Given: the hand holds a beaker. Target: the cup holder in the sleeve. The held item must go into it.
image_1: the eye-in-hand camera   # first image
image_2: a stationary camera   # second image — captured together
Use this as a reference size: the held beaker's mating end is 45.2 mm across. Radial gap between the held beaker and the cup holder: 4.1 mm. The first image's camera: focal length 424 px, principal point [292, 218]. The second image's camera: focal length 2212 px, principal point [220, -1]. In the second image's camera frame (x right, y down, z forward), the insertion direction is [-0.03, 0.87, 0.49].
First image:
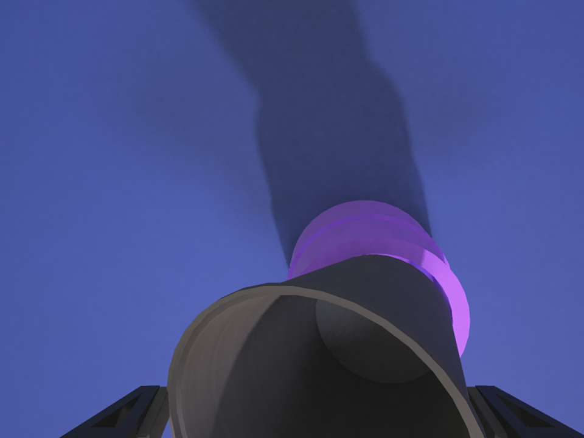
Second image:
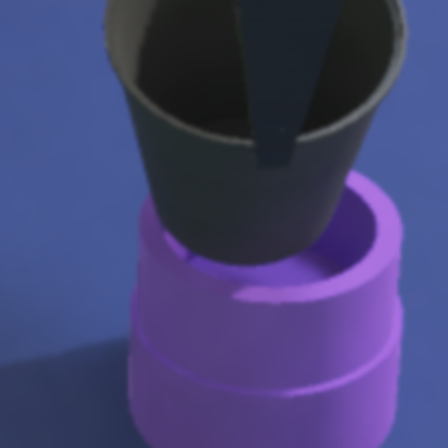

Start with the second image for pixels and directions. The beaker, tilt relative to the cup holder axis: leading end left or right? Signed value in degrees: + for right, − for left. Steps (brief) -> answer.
Leading end at [243, 190]
20 mm back along its center line: [247, 140]
If it were straight, that would be at [246, 120]
The difference has a component of 1.8 px right
At about 4.19 px/mm, that's 1.8 / 4.19 = 0.4 mm
Its back end leans asin(0.4 / 20) = 1° that way, so its leading end points left
Answer: -1

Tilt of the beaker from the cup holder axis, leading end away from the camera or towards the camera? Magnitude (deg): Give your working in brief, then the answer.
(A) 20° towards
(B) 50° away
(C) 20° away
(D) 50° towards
If it were straight, the beaker would be seen about 56° from end-on
It's seen about 36° from end-on
Its back end leans 56 - 36 = 20° towards the camera, so its leading end points away from the camera
Answer: C

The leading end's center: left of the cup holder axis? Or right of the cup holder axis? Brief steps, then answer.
Leading end at [243, 190], cup holder at [270, 222]
Gap along the axis ≈ 10.4 mm
Pushed straight in, it lands at [242, 225]
Its miss has a component of 27.8 px left
Scale that way ≈ 4.05 px/mm
Offset = 27.8 / 4.05 = 6.9 mm
Answer: Left

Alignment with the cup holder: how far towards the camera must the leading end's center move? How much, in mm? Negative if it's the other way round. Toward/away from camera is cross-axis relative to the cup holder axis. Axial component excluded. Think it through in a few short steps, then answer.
The second image: leading end at [243, 190], cup holder at [270, 222]
The first image: leading end at [378, 320], cup holder at [375, 325]
Let g be the gap along the axis, d the offset away from the second image's camera, and s the offset to the right in the second image
s ≈ -6.9 mm
In the second image it looks 7.7 mm out along the axis: 0.82 g + 0.57 d = 7.7
In the first image it looks 1.3 mm across the axis (right is positive): 0.93 d - 0.38 s = 1.3
Solving: g = 10.4 mm, d = -1.4 mm
Answer: -1.4

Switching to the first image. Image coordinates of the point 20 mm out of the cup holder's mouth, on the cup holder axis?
[382, 356]

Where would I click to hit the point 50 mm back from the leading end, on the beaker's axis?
[326, 411]

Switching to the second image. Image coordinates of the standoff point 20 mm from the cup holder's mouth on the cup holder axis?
[273, 155]

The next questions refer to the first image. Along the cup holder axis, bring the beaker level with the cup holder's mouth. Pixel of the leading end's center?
[374, 307]
